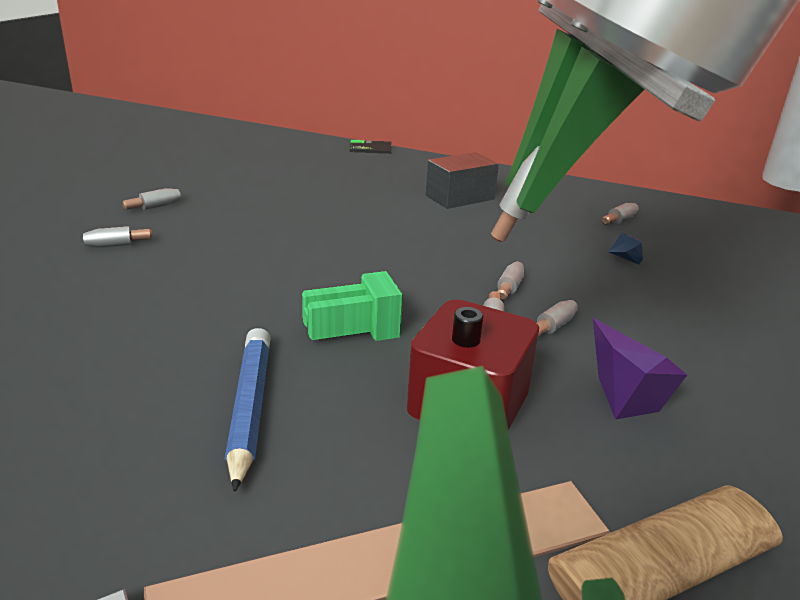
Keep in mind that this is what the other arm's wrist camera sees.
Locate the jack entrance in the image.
(468, 313)
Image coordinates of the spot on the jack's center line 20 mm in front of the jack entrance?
(474, 264)
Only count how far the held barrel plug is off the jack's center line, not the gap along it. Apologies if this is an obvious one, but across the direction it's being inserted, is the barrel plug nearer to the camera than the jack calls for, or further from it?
further
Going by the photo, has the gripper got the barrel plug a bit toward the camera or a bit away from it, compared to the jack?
A bit away from the camera, 3 mm.
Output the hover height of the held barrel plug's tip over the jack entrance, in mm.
29 mm
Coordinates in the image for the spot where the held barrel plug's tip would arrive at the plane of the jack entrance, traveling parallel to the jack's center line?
(487, 312)
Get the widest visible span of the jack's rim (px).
16 px
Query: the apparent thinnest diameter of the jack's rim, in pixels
8 px
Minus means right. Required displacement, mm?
7 mm
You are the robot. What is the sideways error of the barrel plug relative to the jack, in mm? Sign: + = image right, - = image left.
+7 mm
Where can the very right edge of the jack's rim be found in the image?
(476, 314)
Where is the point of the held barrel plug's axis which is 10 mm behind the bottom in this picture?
(511, 213)
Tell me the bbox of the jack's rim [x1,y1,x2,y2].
[460, 309, 476, 318]
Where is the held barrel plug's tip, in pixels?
(497, 238)
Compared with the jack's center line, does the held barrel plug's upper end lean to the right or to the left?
Right
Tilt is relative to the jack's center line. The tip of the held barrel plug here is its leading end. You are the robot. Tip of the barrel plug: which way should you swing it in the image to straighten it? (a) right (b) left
a
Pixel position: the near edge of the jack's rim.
(468, 318)
